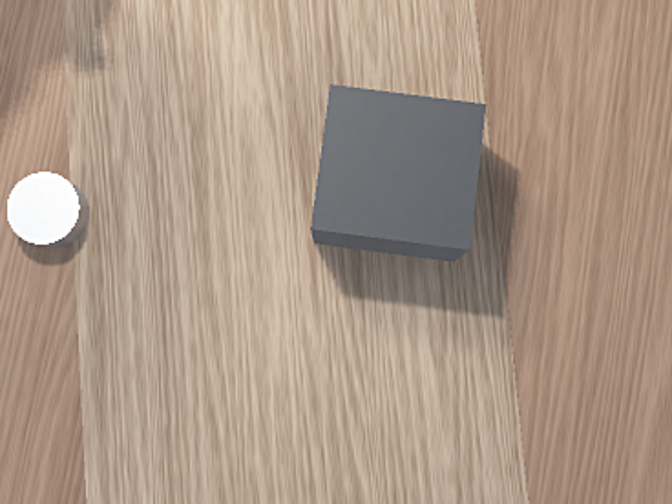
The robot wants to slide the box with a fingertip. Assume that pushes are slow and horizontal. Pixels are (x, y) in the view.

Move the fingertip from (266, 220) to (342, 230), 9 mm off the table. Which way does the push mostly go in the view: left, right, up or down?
right

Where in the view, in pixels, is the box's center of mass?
(395, 177)

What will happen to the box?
It slides, and turns counterclockwise by about 20° (seen from above).
